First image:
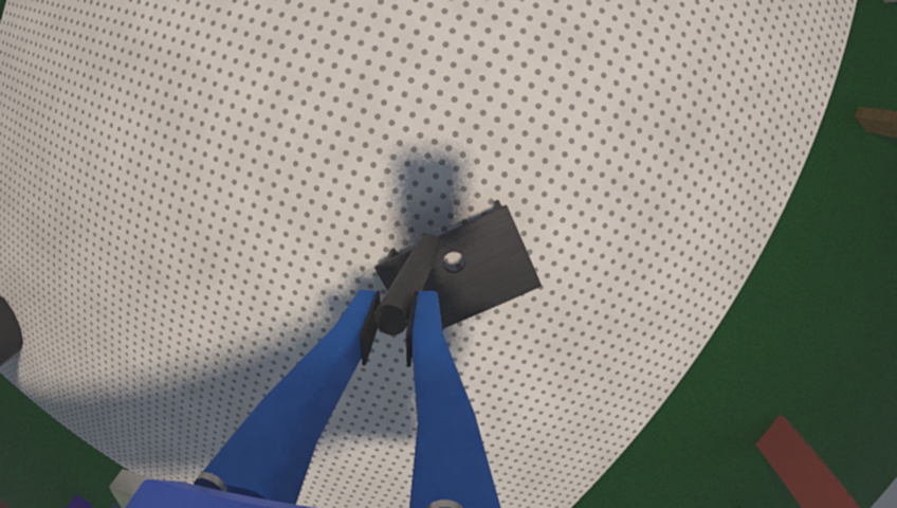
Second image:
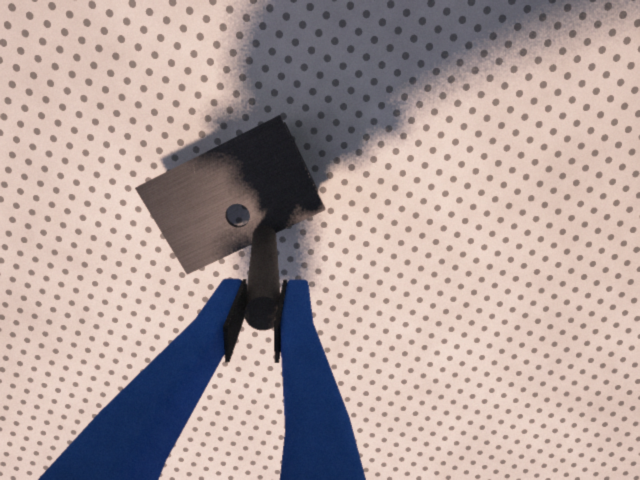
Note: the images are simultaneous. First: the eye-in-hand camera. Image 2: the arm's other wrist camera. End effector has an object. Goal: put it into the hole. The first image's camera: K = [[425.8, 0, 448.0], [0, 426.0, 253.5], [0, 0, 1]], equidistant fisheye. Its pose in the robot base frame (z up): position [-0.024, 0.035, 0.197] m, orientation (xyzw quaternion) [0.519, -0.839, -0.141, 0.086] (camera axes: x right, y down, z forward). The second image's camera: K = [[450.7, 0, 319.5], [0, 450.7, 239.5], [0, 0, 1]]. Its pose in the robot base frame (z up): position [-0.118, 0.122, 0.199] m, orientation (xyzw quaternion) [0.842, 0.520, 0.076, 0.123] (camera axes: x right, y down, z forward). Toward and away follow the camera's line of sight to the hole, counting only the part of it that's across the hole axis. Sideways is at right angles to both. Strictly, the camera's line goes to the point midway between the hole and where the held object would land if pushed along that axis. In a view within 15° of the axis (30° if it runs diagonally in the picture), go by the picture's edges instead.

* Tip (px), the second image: (264, 236)
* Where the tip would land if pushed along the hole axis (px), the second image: (264, 236)
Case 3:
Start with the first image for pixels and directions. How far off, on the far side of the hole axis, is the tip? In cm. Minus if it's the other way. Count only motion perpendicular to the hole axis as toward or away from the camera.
-0.92
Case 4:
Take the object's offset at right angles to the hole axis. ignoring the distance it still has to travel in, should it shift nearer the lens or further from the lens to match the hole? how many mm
further from the lens, 9.2 mm
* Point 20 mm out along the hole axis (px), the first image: (454, 278)
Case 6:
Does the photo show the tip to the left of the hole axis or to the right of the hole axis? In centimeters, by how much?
Left, 1.26 cm
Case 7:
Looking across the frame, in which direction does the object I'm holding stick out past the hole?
To the left.
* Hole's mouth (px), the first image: (454, 263)
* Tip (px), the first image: (429, 244)
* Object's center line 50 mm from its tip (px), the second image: (263, 275)
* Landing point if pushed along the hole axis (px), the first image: (429, 244)
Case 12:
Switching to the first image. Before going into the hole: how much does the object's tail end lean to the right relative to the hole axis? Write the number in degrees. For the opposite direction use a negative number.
-6
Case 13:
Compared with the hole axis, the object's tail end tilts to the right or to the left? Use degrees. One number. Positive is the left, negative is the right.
6
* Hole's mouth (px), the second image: (237, 215)
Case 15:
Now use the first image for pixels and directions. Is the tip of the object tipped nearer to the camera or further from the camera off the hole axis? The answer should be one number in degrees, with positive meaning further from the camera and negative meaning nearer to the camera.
0
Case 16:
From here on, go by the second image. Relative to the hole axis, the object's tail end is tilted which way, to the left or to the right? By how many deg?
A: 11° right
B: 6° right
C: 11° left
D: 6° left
B
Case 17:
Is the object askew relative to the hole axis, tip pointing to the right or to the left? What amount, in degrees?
Left, 6°
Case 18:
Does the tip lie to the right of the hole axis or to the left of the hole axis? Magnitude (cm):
Right, 1.54 cm
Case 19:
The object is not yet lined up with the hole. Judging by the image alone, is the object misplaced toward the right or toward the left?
Toward the right
